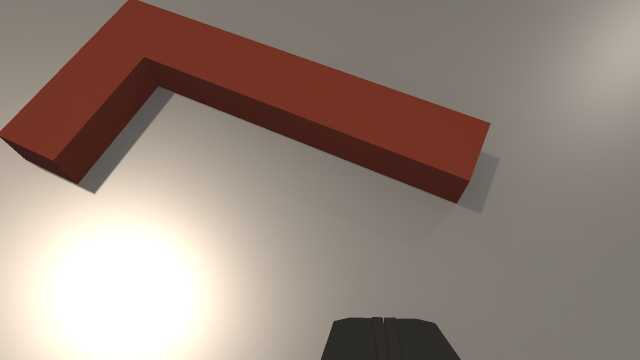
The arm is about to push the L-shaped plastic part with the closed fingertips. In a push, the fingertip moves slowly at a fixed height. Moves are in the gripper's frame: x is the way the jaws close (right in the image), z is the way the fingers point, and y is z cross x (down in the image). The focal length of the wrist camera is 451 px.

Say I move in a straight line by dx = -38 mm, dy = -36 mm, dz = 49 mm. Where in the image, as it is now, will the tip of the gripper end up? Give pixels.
(220, 75)

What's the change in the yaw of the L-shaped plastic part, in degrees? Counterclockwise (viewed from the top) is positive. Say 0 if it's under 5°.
13
